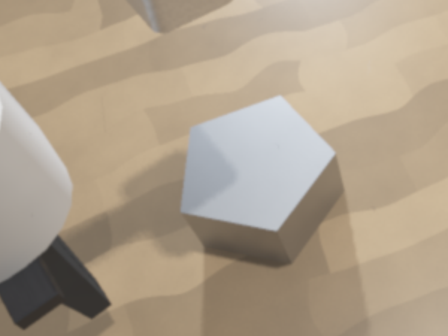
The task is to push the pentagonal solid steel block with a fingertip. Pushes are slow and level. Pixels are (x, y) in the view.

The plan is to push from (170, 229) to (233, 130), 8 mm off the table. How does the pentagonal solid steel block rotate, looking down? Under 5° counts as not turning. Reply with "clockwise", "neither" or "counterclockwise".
clockwise
